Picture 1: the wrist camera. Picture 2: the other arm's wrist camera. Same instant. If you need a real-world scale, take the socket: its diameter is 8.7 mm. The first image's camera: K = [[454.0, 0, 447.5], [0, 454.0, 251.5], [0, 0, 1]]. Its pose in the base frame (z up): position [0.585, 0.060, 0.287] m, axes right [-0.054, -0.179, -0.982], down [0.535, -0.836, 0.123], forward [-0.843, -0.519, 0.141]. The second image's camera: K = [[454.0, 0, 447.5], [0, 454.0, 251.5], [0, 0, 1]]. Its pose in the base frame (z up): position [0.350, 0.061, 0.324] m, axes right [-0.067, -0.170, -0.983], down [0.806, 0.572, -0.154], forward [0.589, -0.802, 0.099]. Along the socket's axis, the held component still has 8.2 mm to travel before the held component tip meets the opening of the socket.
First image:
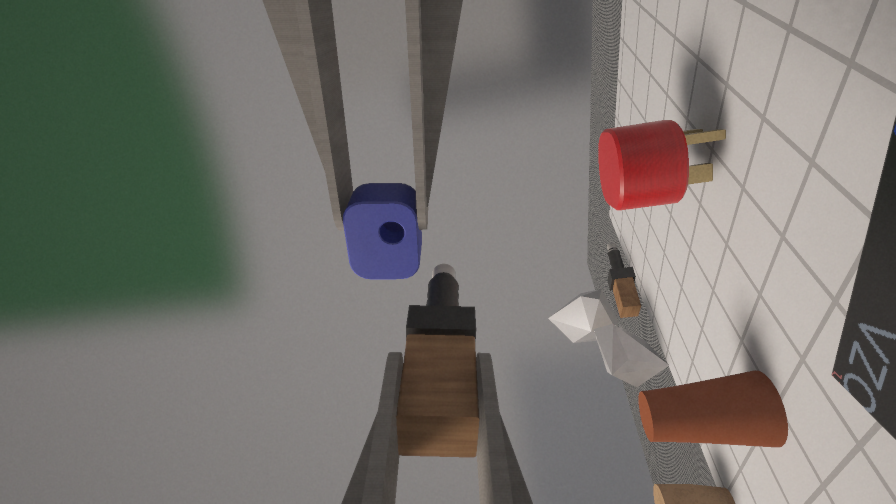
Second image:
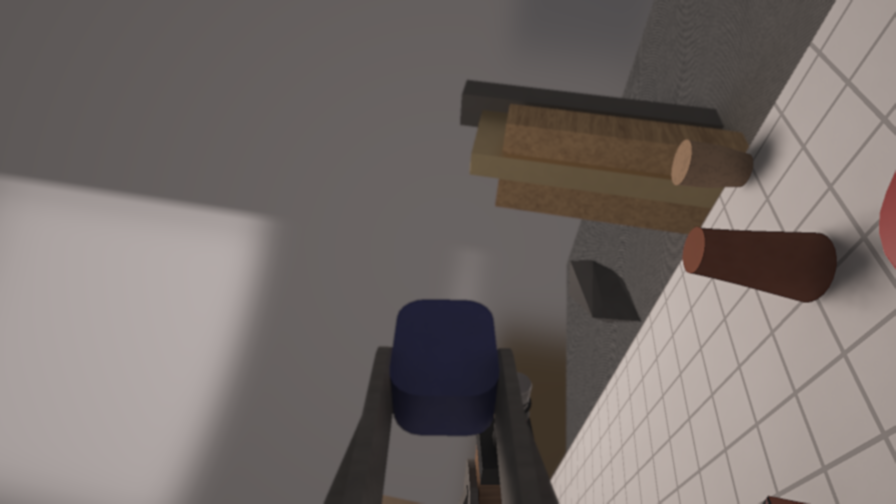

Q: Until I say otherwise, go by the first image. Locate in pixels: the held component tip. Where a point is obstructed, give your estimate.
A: (444,272)

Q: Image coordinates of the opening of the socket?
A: (391,233)

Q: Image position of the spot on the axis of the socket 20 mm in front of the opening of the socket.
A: (384,265)

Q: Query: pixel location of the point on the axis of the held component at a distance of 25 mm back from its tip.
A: (442,320)

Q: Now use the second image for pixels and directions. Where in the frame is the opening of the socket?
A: (458,396)

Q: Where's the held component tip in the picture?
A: (518,382)

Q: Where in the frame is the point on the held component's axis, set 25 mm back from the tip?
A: (509,433)

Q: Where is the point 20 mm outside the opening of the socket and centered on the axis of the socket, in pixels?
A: (456,440)

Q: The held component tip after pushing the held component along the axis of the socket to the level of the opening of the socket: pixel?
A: (521,363)

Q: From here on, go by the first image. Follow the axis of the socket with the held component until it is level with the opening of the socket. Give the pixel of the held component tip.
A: (444,259)

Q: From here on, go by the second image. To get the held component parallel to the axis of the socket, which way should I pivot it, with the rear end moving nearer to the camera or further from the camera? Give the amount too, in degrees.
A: further, 1°

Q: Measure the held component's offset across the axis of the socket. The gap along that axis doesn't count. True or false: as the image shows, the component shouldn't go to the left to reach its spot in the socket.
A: False

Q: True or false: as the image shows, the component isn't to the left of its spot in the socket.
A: True

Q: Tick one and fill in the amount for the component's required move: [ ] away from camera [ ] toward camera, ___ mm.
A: Toward camera, 13.9 mm

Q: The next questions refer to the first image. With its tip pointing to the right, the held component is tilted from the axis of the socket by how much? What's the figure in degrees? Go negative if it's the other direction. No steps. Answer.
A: 1
